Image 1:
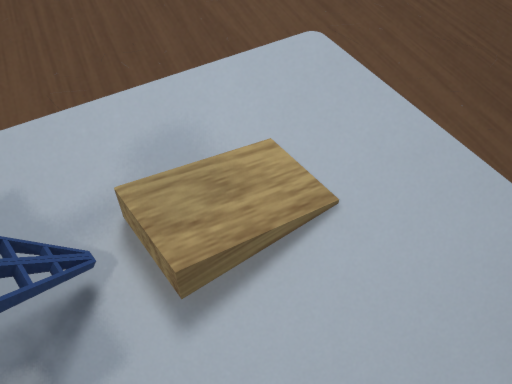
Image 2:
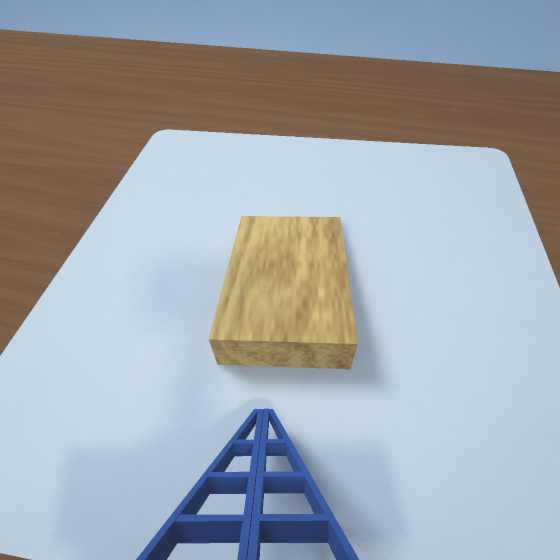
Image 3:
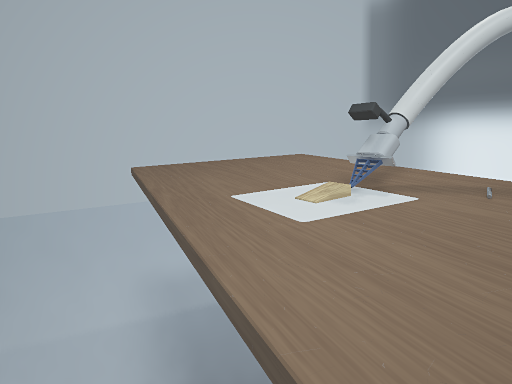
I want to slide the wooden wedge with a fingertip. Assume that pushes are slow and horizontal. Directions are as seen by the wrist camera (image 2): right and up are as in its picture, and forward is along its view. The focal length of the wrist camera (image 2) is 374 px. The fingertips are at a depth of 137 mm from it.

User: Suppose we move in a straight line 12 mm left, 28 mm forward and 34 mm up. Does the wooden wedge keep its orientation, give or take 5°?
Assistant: No

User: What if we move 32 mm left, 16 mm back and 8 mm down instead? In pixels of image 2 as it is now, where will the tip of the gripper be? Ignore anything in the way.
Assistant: (164, 455)
